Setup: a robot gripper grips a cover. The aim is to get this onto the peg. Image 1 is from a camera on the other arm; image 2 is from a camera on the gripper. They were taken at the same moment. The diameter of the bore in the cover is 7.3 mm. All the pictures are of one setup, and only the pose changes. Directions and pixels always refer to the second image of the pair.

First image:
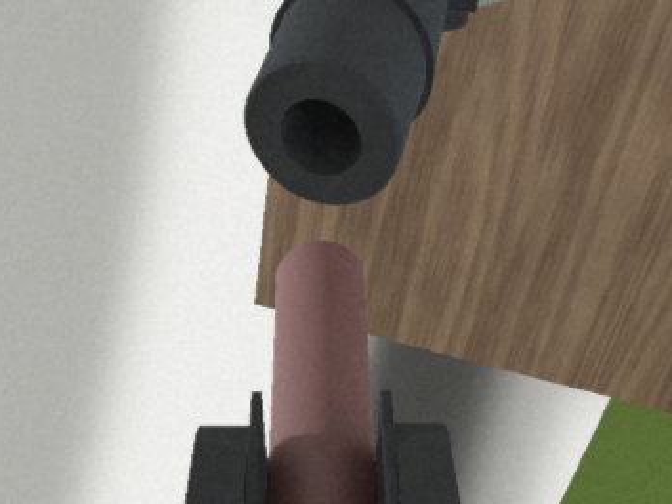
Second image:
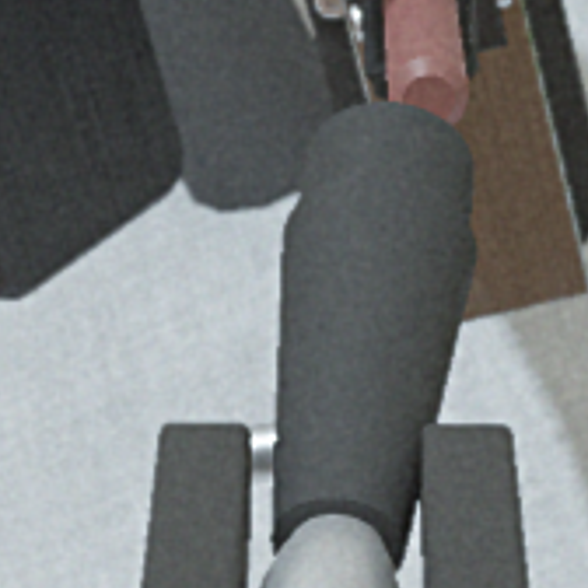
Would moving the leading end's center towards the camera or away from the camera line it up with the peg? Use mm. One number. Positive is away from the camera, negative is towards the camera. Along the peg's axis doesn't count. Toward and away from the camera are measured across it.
-1
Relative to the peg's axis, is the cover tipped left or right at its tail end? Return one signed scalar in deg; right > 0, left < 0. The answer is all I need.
-7.1
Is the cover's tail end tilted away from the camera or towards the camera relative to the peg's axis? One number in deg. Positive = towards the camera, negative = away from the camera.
-17.1
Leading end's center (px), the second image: x=390, y=167

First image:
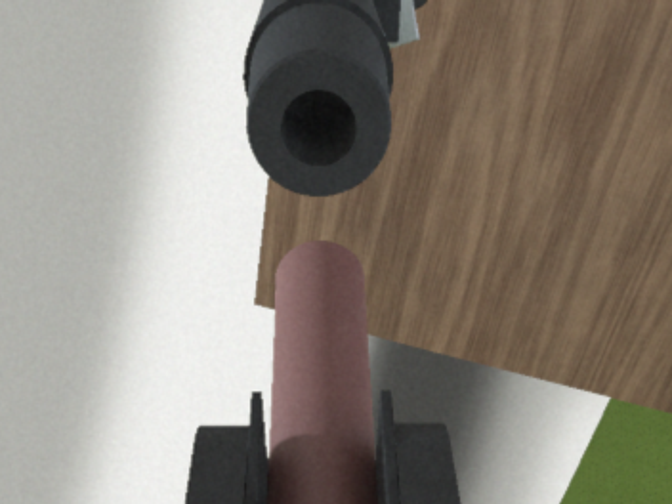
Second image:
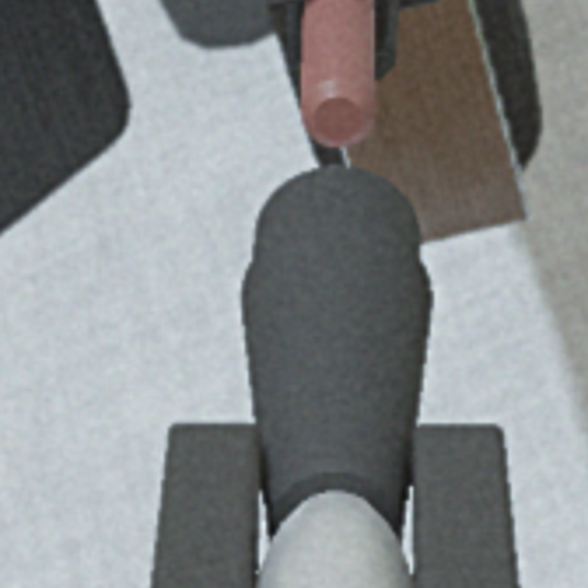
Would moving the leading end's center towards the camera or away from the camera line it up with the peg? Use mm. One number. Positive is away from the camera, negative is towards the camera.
0
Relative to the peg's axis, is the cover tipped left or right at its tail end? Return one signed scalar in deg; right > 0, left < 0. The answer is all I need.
0.0
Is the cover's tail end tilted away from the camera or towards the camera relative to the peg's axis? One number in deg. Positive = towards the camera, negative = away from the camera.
0.0
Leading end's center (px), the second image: x=337, y=238

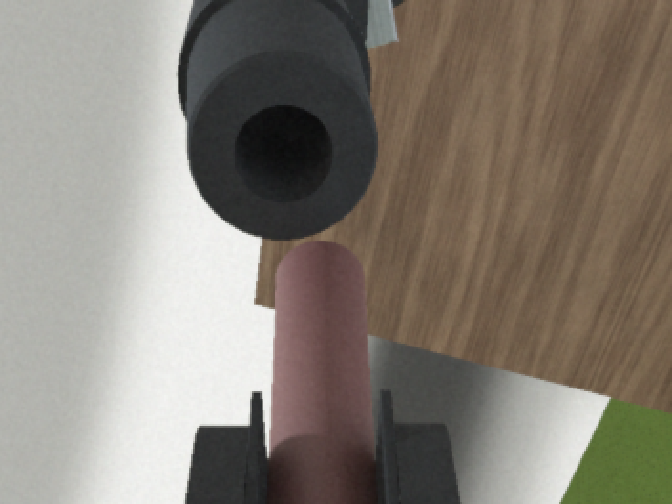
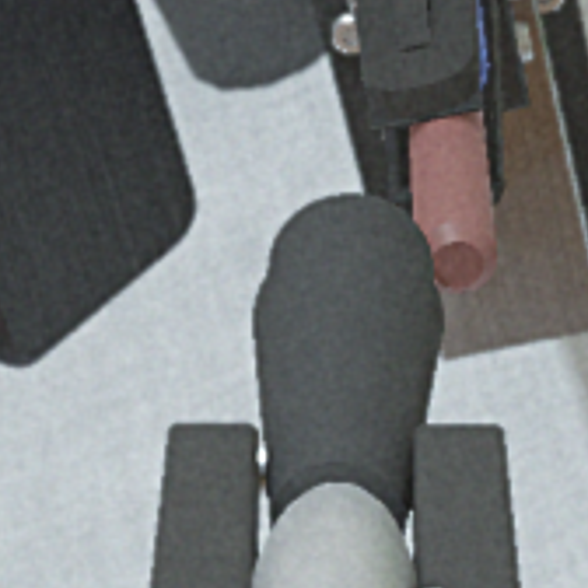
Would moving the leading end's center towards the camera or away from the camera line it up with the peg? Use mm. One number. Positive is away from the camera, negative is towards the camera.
+1
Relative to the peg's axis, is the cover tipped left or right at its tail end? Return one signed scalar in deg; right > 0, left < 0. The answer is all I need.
-1.1
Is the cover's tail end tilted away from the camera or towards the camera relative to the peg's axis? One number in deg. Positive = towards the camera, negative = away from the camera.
+4.7
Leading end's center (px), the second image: x=350, y=267

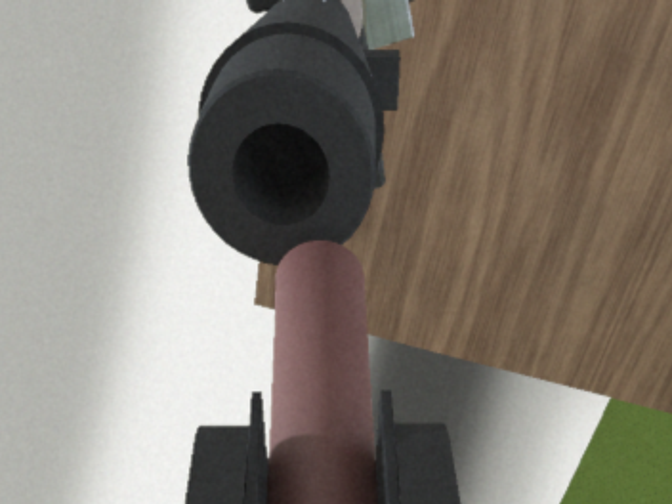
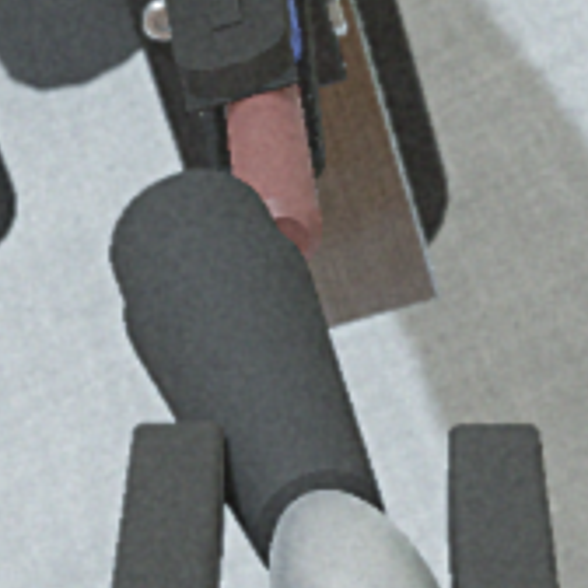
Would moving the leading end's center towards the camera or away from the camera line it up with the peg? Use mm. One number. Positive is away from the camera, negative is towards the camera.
+1
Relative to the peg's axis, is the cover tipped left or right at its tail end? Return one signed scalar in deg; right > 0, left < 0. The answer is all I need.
+10.0
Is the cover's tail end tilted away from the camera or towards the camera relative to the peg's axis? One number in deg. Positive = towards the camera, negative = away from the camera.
-1.0
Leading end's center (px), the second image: x=191, y=243

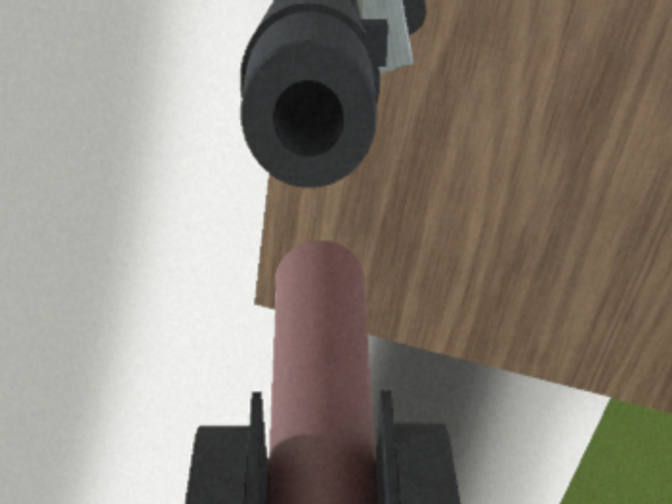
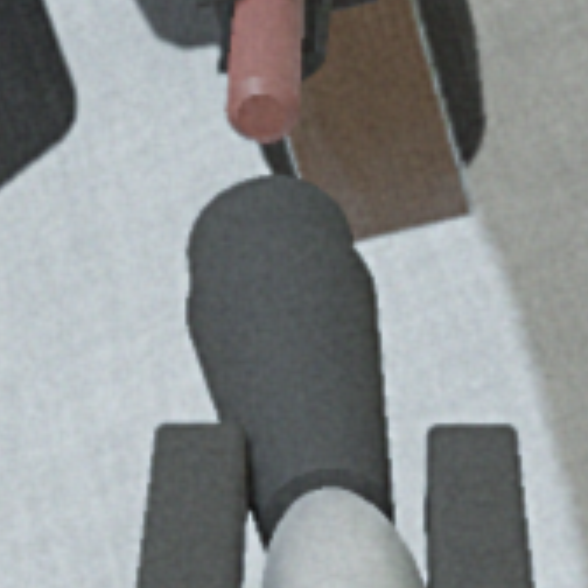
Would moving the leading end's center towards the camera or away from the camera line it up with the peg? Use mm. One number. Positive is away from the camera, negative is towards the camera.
+2
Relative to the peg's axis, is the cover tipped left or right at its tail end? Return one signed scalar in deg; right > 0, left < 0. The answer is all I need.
+6.9
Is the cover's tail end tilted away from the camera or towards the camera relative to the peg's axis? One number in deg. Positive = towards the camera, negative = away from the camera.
+1.9
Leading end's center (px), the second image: x=269, y=248
